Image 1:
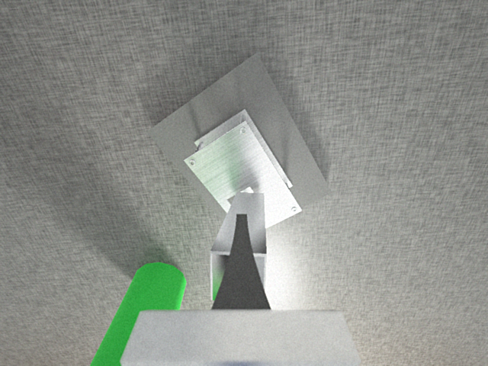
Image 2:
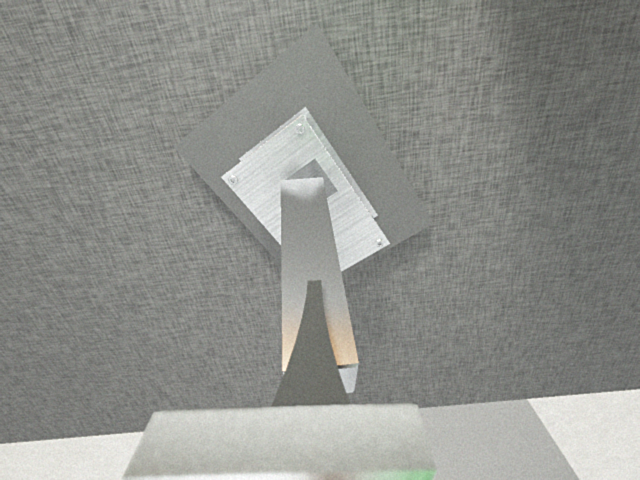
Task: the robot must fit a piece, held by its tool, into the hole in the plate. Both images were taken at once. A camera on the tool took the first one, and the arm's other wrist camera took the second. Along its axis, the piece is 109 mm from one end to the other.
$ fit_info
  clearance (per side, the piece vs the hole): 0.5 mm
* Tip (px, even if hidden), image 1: (250, 205)
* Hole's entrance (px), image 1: (245, 203)
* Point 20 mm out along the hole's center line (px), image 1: (245, 216)
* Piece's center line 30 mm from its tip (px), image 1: (248, 216)
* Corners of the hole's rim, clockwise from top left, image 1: (226, 199), (249, 186), (263, 206), (241, 218)
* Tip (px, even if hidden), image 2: (302, 195)
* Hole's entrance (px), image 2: (310, 187)
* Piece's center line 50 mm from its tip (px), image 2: (309, 256)
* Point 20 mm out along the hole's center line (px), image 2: (309, 198)
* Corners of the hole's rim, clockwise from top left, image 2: (281, 182), (314, 158), (338, 191), (305, 213)
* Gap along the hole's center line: 7 mm
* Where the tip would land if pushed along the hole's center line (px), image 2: (303, 191)
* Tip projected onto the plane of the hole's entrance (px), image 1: (249, 200)
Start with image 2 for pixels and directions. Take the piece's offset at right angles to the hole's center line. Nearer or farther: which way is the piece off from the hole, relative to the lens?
Farther
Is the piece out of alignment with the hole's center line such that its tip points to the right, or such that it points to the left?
Left
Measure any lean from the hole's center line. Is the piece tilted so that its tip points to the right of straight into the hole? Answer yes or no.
no
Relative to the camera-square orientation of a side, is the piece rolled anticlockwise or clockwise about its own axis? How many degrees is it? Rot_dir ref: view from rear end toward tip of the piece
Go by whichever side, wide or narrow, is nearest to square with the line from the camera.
Clockwise, 1°
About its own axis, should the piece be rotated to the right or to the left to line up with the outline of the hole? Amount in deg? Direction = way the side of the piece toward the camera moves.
Left, 33°
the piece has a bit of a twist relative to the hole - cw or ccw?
cw
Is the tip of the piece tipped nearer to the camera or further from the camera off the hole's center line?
Nearer
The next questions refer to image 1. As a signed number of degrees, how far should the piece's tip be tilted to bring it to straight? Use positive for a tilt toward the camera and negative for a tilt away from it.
+17°
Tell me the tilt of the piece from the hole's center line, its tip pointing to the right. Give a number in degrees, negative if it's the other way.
4
